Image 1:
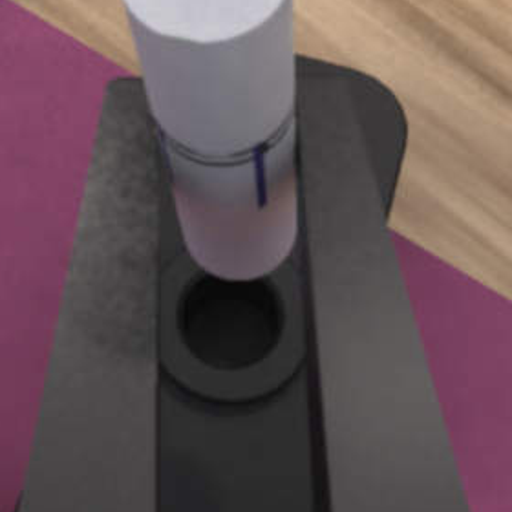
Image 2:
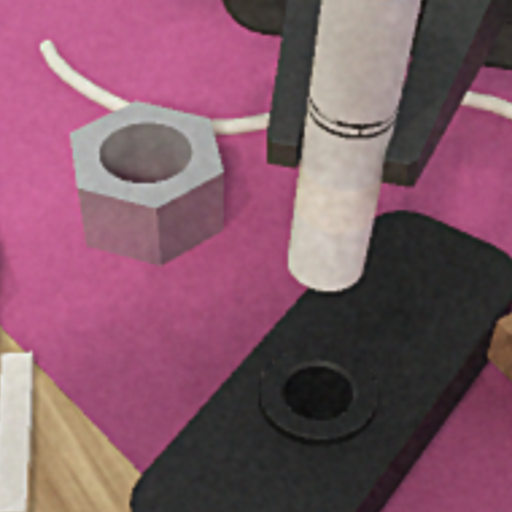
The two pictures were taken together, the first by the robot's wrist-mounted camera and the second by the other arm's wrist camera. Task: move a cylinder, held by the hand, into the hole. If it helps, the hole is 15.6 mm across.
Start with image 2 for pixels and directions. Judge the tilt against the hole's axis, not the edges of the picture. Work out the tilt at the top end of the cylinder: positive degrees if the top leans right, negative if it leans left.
+3°
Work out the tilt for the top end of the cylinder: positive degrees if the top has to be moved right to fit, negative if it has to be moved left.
-3°
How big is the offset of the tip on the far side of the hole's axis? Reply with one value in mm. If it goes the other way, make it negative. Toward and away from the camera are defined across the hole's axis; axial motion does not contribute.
-0.2
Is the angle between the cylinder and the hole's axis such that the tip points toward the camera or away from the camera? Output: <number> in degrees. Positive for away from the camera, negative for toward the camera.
1
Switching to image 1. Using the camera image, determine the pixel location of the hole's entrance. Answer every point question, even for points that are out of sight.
(230, 314)
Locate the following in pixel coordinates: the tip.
(239, 224)
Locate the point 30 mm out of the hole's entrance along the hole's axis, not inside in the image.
(231, 250)
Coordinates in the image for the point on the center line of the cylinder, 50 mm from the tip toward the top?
(212, 25)
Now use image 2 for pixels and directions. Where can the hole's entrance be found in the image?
(318, 389)
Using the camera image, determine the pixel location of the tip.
(325, 262)
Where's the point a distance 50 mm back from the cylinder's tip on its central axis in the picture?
(366, 27)
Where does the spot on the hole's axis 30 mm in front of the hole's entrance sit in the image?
(328, 293)
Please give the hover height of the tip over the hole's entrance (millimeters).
38.4 mm
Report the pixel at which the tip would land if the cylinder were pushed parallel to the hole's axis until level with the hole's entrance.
(313, 390)
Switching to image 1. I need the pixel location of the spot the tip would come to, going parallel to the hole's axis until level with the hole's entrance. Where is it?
(237, 311)
